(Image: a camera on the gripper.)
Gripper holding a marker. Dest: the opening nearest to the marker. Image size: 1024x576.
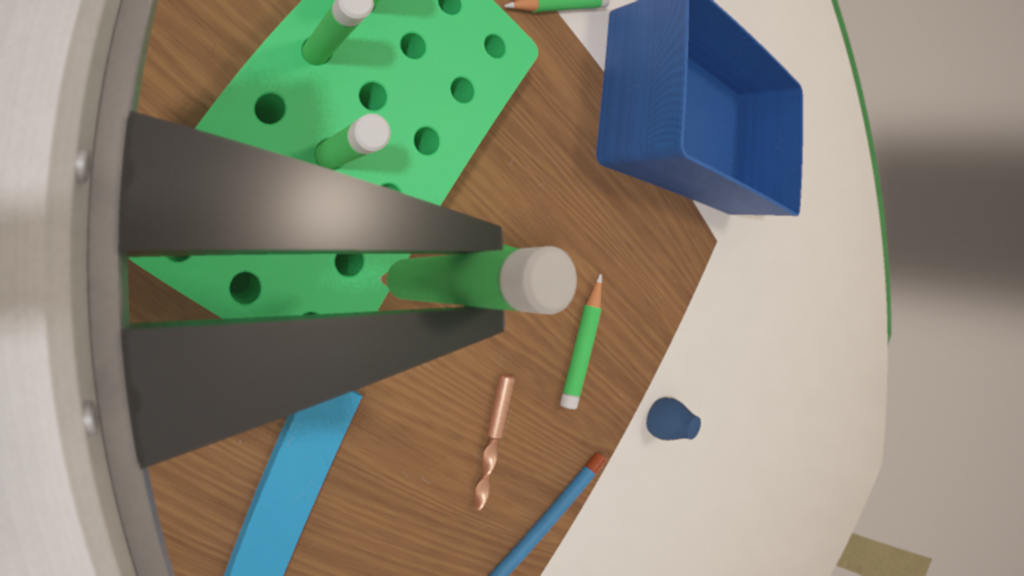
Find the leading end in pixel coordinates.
(380, 279)
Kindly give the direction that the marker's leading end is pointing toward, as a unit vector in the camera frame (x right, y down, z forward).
[-0.55, -0.02, 0.83]
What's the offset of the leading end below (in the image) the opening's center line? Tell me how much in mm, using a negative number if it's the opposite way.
4.0
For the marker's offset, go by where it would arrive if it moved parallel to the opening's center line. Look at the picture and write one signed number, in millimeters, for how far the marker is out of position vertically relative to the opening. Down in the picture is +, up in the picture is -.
+4.0 mm
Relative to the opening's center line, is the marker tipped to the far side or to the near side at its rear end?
Near side
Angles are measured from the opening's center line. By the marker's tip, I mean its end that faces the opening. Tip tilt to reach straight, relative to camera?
3° toward the camera.
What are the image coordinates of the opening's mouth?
(349, 261)
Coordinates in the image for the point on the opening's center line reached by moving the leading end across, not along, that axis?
(386, 268)
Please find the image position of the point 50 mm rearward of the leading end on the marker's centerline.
(446, 279)
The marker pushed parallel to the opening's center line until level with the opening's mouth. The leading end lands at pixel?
(345, 270)
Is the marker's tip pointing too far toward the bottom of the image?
Yes
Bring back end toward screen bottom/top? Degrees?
Toward screen bottom, 4°
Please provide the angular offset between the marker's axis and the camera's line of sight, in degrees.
19°
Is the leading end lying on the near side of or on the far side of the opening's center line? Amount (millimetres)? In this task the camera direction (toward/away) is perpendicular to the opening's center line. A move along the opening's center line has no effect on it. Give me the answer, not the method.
Near side, 1.0 mm
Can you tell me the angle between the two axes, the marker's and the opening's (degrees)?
5°
